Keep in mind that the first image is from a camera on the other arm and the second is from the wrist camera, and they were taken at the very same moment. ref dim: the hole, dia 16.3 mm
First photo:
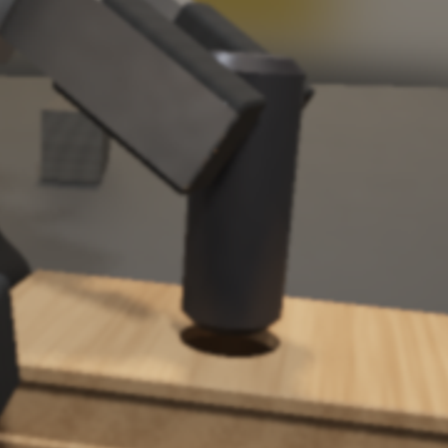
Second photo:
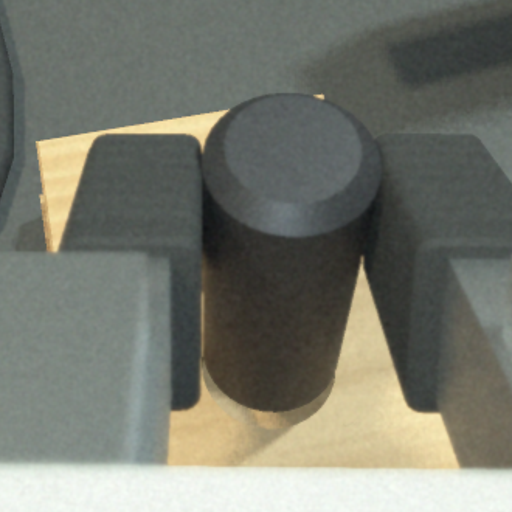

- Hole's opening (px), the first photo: x=229, y=338
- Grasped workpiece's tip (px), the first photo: x=230, y=322
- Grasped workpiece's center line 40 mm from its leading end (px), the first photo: x=251, y=61
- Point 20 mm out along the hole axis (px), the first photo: x=239, y=215
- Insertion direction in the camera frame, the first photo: [-0.07, 0.95, 0.29]
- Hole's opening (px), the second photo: x=268, y=364
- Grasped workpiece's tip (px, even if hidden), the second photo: x=269, y=355
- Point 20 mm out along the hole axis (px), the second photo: x=277, y=282
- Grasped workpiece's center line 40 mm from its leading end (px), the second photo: x=291, y=153
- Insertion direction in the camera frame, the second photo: [0.02, 0.62, 0.79]
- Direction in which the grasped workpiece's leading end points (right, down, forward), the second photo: [0.02, 0.62, 0.79]
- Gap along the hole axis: 2.7 mm
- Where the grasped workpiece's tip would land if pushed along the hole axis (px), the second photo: x=268, y=365
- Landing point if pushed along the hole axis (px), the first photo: x=229, y=338
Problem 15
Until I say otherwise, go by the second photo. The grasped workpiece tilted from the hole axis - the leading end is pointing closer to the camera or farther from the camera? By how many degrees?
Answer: 0°
